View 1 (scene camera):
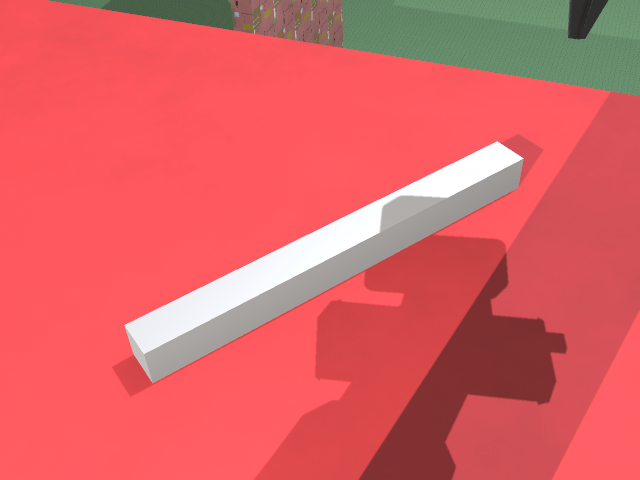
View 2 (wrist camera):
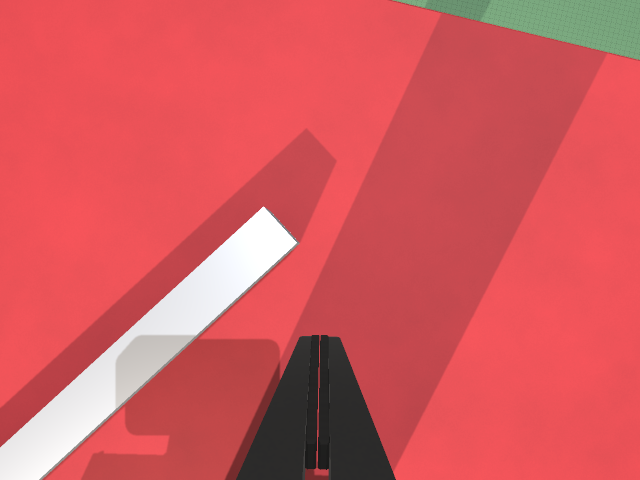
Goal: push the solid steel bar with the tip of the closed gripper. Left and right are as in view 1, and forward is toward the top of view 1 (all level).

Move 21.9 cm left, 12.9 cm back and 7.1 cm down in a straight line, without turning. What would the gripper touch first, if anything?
Nothing
